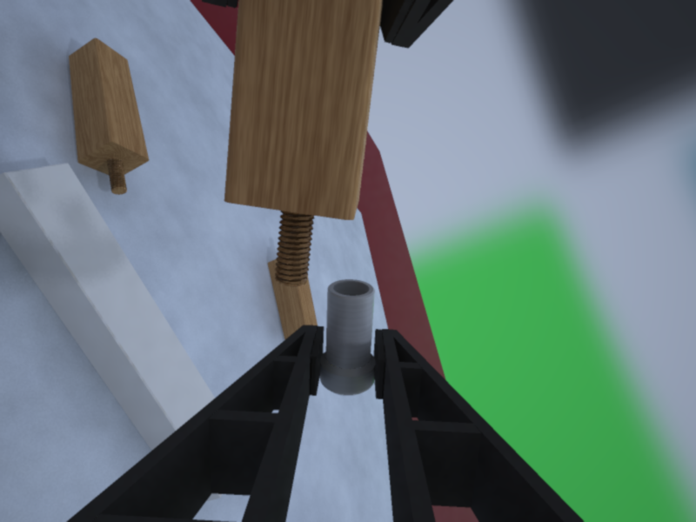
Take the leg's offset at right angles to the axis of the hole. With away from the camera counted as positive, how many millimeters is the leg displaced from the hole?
-7 mm

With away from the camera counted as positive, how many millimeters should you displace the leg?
7 mm

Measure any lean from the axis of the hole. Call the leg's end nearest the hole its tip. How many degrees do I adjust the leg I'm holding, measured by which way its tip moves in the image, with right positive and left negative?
6°

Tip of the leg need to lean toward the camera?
No

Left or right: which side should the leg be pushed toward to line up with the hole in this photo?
right
